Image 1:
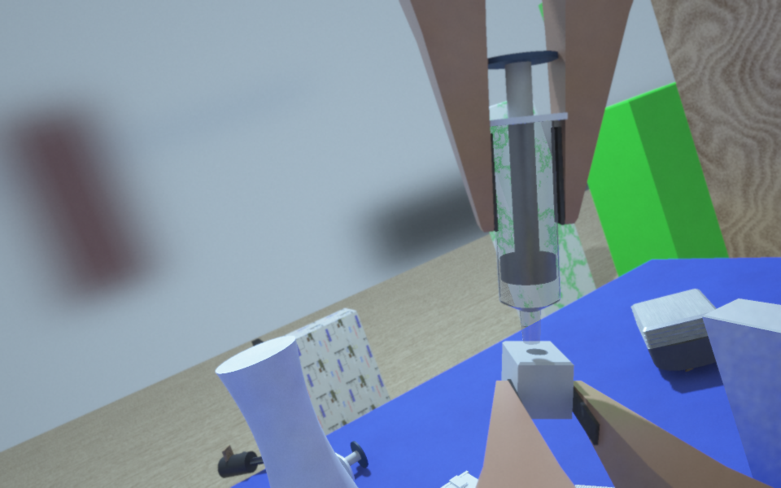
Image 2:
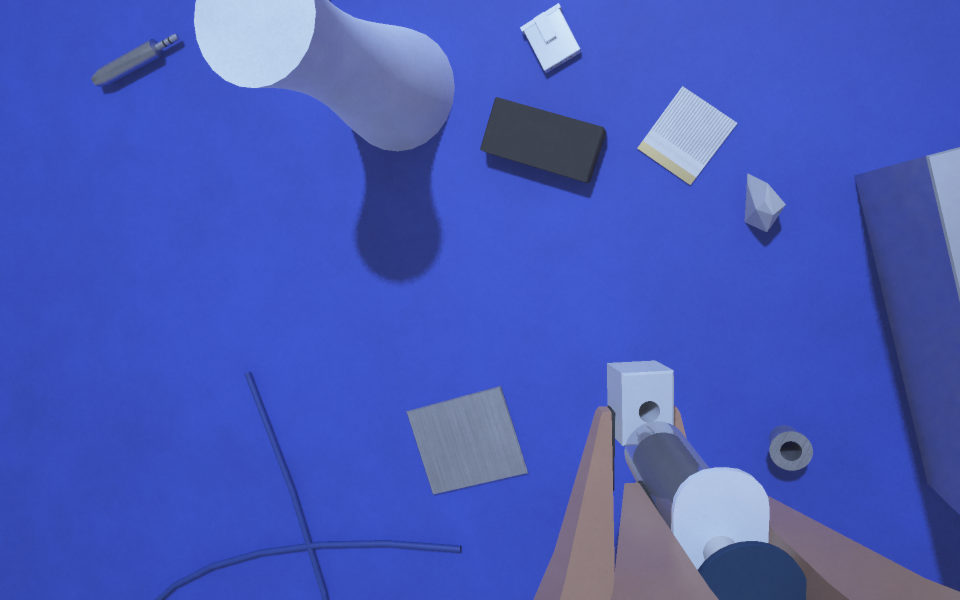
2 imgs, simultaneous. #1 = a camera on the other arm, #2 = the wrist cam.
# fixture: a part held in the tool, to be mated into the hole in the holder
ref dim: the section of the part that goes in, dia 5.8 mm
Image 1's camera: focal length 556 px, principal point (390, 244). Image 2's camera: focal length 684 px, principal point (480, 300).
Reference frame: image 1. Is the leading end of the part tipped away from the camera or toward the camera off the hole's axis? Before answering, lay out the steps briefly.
If it were straight, the part would be seen about 74° from end-on
It's seen about 69° from end-on
Its rear end leans 74 - 69 = 5° toward the camera, so its leading end points away from the camera
Final answer: Away

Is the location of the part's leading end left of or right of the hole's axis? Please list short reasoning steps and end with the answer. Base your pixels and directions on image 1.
Leading end at (531, 341), hole at (537, 351)
Gap along the axis ≈ 4.5 mm
Pushed straight in, it lands at (531, 357)
Its miss has a component of 5.8 px left
Scale that way ≈ 3.62 px/mm
Offset = 5.8 / 3.62 = 1.6 mm
Final answer: Left

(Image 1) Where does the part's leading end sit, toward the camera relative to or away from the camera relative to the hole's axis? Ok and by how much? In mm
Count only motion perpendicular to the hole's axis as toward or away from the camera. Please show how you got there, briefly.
Image 1: leading end at (531, 341), hole at (537, 351)
Image 2: leading end at (644, 433), hole at (649, 411)
Let g be the gap along the axis, d the offset away from image 1's camera, and s the offset to the right in image 1
s ≈ -1.6 mm
In image 1 it looks 2.7 mm out along the axis: 0.96 g + 0.29 d = 2.7
In image 2 it looks 5.6 mm across the axis (down is positive): -0.91 d - 0.42 s = 5.6
Solving: g = 4.4 mm, d = -5.4 mm
Final answer: Toward, 5.4 mm

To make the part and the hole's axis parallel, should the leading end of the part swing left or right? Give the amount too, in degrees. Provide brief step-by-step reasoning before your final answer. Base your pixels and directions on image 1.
Leading end at (531, 341)
50 mm back along its center line: (522, 162)
If it were straight, that would be at (536, 161)
The difference has a component of 13.8 px left
At about 3.86 px/mm, that's 13.8 / 3.86 = 3.6 mm
Its rear end leans asin(3.6 / 50) = 4° that way, so its leading end points right
Final answer: Left, 4°
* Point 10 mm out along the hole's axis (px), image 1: (538, 318)
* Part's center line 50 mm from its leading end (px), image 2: (701, 521)
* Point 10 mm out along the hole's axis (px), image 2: (661, 421)
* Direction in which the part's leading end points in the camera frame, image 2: [0.00, -0.18, 0.98]
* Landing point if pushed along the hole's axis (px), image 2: (639, 428)
